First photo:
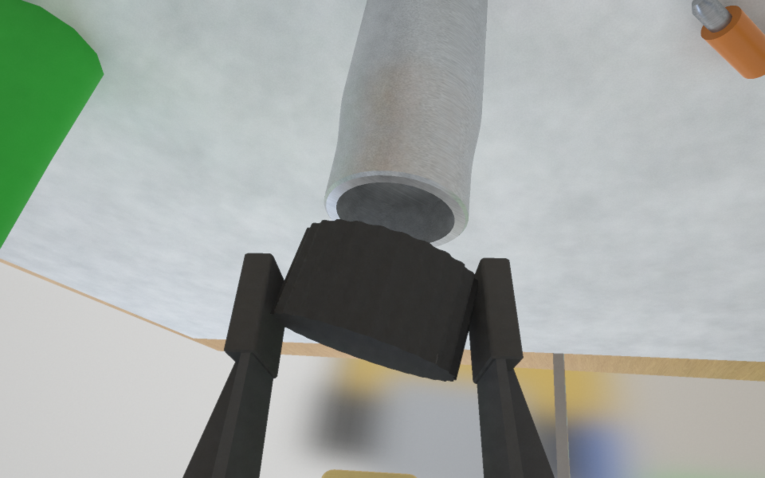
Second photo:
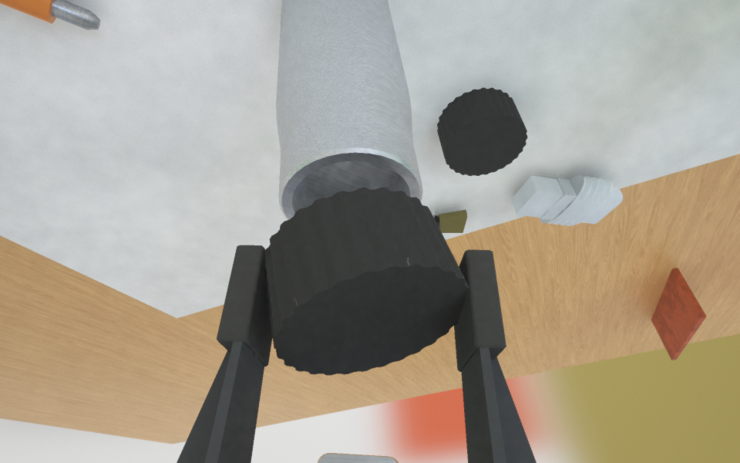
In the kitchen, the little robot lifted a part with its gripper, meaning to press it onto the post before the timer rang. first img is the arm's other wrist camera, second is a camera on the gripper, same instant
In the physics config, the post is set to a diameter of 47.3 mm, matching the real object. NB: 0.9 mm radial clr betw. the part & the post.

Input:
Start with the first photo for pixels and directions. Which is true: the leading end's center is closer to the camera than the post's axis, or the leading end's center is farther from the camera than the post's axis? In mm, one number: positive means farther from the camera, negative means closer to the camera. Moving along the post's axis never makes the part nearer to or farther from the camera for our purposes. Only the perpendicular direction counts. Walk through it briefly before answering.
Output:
The first photo: leading end at (390, 264), post at (394, 217)
The second photo: leading end at (352, 253), post at (351, 203)
Let g be the gap along the axis, d the offset away from the first photo's camera, and s the offset to the right in the first photo
s ≈ 0.8 mm
In the first photo it looks 14.2 mm out along the axis: 0.86 g + 0.51 d = 14.2
In the second photo it looks 15.5 mm out along the axis: 0.78 g - 0.63 d - 0.05 s = 15.5
Solving: g = 18.0 mm, d = -2.4 mm
Answer: -2.4
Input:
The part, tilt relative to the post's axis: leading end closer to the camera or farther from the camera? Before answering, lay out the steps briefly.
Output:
Leading end at (390, 264)
20 mm back along its center line: (368, 327)
If it were straight, that would be at (380, 328)
The difference has a component of 2.0 px farther from the camera
At about 0.99 px/mm, that's 2.0 / 0.99 = 2.0 mm
Its back end leans asin(2.0 / 20) = 6° that way, so its leading end points closer to the camera
Answer: Closer
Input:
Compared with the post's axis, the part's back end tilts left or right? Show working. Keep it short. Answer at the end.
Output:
Leading end at (390, 264)
20 mm back along its center line: (368, 327)
If it were straight, that would be at (380, 328)
The difference has a component of 11.9 px left
At about 3.53 px/mm, that's 11.9 / 3.53 = 3.4 mm
Its back end leans asin(3.4 / 20) = 10° that way, so its leading end points right
Answer: Left
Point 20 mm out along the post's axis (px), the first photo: (386, 273)
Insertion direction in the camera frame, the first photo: [0.14, -0.87, 0.46]
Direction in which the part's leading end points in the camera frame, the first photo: [0.31, -0.88, 0.36]
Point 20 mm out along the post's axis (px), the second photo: (356, 254)
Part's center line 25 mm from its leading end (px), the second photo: (374, 323)
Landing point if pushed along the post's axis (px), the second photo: (349, 207)
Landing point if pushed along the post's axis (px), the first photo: (397, 214)
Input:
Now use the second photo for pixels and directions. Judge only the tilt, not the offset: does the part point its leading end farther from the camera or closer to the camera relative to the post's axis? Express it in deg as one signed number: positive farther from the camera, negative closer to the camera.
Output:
+5
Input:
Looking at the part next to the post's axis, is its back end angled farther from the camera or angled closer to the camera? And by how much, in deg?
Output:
Closer, 5 deg
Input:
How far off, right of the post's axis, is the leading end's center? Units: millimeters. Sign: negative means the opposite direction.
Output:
-1.0
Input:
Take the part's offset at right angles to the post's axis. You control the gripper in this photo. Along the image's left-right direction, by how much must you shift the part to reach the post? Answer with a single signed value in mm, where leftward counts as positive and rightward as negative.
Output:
-1.0 mm
